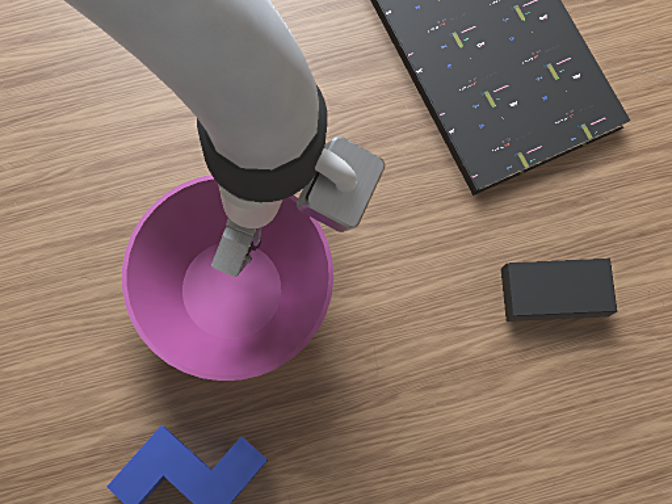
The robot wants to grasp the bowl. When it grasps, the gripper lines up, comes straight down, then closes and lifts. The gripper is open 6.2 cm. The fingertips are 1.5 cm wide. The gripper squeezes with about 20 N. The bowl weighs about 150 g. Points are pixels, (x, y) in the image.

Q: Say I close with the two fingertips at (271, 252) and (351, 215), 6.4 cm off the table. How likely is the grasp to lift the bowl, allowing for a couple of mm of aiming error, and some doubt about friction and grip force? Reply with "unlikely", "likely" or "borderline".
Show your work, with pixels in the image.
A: Way in: clear.
Between the pads: nothing. They close 0.4 cm short of it.
Answer: unlikely
